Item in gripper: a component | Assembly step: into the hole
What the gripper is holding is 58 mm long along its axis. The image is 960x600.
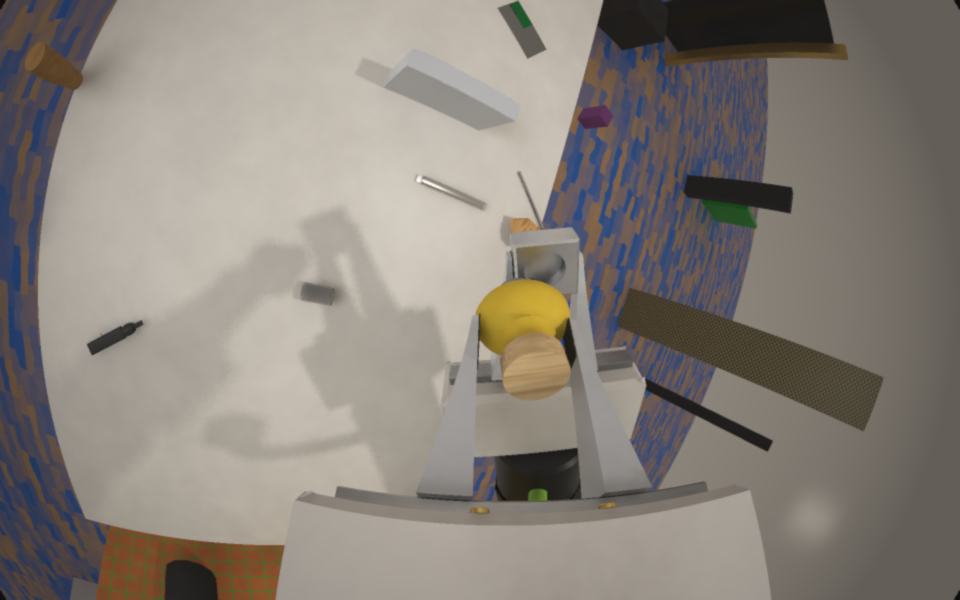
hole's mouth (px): (545, 270)
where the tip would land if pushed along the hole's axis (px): (514, 287)
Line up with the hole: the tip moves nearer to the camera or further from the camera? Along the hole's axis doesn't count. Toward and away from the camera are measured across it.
nearer
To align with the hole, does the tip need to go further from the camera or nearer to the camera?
nearer
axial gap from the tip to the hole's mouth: 6.2 mm
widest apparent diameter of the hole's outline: 42 px
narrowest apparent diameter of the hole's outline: 36 px
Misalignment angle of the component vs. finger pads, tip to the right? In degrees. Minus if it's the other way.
-4
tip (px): (515, 293)
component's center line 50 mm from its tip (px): (533, 363)
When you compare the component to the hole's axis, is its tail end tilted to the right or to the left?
right
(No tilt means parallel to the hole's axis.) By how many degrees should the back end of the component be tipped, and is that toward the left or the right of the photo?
2°, toward the left.
